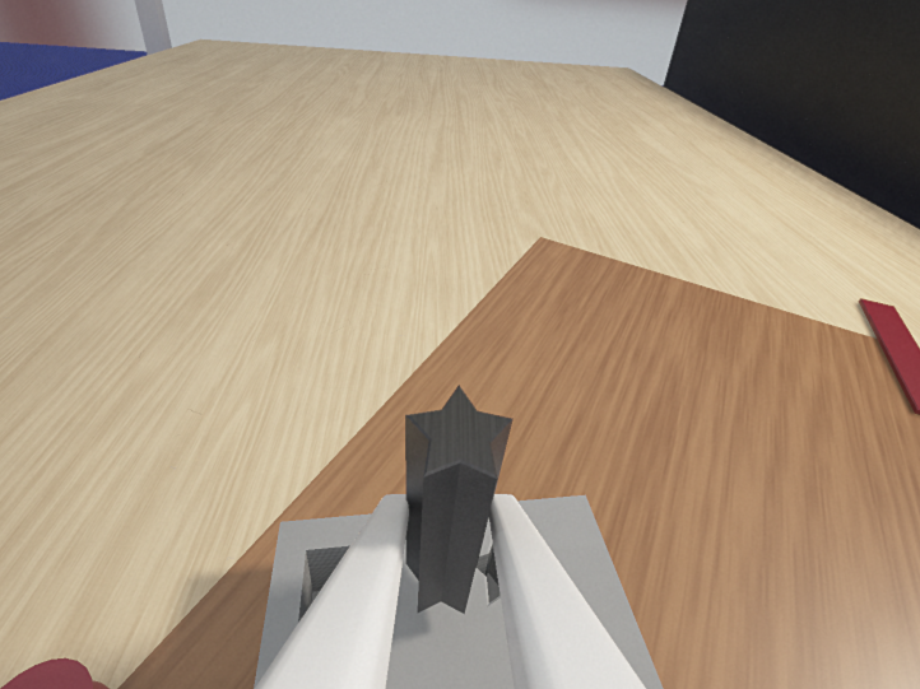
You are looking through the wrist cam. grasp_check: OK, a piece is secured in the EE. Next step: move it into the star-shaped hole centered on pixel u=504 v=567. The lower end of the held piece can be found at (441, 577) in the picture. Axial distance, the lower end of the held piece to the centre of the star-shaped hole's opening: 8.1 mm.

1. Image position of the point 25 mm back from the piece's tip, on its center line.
(446, 540)

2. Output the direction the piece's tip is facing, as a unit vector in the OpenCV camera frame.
[-0.05, 0.77, 0.64]

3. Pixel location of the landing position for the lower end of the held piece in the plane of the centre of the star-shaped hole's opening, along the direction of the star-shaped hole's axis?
(439, 592)

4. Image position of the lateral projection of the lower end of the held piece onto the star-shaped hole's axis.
(507, 552)

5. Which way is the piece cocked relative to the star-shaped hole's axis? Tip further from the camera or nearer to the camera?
further

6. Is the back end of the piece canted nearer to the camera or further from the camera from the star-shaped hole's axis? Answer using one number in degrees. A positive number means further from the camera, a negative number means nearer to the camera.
-8

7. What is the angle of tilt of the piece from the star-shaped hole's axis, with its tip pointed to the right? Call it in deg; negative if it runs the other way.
-1

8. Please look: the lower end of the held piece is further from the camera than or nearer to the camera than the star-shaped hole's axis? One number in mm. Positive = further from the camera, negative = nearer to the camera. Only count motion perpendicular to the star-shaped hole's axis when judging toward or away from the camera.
-12

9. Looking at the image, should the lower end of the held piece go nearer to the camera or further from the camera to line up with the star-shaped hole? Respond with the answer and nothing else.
further

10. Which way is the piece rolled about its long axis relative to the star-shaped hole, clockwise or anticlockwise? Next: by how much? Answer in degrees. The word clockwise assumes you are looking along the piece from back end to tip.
7° clockwise

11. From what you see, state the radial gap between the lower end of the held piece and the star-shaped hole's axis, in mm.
20

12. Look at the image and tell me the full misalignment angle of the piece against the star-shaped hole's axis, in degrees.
8
